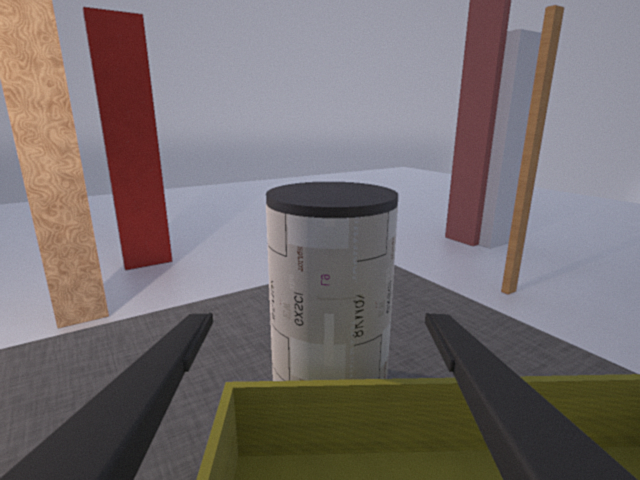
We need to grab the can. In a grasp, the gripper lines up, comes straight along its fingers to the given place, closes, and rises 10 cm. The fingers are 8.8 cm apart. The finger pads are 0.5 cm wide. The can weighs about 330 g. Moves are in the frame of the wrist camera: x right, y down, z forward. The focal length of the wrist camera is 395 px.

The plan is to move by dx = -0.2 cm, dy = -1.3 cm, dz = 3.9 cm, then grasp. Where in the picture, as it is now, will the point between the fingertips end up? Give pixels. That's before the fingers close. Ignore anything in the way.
[315, 277]

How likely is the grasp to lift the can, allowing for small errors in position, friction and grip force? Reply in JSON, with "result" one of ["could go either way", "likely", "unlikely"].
{"result": "likely"}

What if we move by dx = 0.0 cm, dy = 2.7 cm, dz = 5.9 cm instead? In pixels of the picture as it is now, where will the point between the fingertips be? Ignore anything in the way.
[319, 345]

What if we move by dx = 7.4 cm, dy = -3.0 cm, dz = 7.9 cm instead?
[440, 243]
